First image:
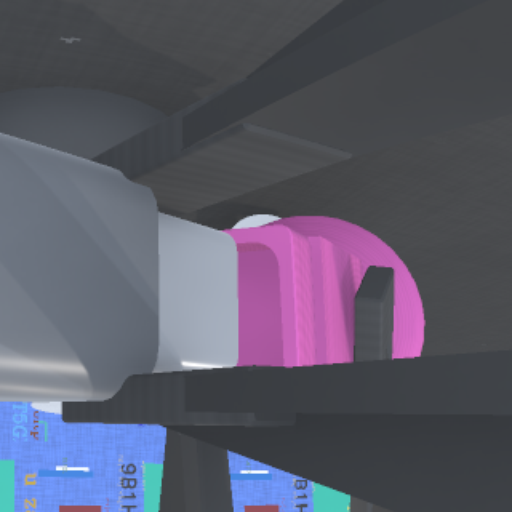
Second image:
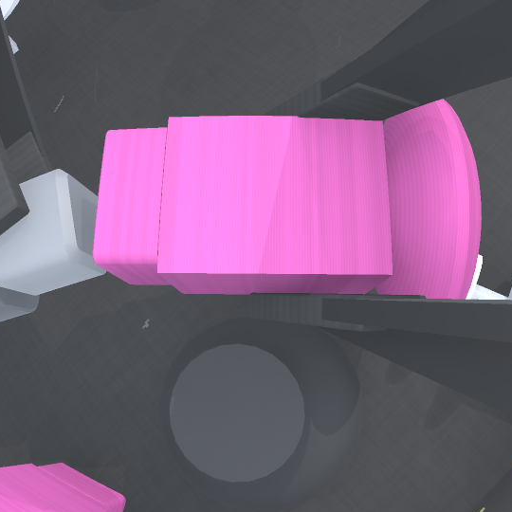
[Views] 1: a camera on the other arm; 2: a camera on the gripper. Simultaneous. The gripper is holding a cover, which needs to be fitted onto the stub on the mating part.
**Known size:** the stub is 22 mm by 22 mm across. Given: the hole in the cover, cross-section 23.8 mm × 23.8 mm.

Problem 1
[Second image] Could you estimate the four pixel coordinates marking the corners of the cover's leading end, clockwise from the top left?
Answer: (106, 126), (139, 177), (131, 285), (91, 262)

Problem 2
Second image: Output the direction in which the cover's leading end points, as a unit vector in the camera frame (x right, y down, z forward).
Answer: [-1.00, -0.01, 0.00]

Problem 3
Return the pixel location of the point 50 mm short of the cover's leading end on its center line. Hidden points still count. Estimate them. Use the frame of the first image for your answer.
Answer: (288, 324)

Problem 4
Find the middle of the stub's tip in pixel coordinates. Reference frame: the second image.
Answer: (89, 220)

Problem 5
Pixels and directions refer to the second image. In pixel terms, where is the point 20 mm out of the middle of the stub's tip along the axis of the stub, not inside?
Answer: (169, 194)

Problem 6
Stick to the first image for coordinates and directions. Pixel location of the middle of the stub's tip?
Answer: (186, 309)

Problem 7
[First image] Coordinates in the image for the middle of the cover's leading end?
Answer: (211, 318)

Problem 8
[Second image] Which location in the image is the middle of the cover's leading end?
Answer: (118, 212)

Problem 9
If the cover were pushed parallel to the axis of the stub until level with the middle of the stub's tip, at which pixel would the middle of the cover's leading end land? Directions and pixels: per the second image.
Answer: (88, 222)

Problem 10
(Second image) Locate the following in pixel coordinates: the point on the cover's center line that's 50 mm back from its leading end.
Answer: (342, 213)

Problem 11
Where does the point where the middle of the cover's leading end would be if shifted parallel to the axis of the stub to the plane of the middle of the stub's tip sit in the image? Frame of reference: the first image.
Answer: (182, 313)

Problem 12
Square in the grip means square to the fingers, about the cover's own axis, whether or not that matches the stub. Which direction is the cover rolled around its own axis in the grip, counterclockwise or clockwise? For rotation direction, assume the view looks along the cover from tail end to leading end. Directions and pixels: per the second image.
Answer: clockwise

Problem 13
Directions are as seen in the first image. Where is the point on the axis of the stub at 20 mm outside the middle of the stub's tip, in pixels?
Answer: (255, 322)

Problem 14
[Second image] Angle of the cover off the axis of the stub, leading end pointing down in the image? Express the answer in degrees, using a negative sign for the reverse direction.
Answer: -16.2

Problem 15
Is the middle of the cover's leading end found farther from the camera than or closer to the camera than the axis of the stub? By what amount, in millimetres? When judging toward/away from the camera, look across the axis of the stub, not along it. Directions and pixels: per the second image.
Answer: closer, 0.7 mm

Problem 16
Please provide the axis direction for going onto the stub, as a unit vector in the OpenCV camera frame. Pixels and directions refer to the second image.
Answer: [-0.96, 0.27, 0.04]

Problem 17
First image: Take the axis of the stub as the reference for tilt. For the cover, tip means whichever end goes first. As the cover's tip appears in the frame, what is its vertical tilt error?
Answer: Tip tilted down

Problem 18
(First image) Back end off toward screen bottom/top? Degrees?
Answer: Toward screen top, 1.7°
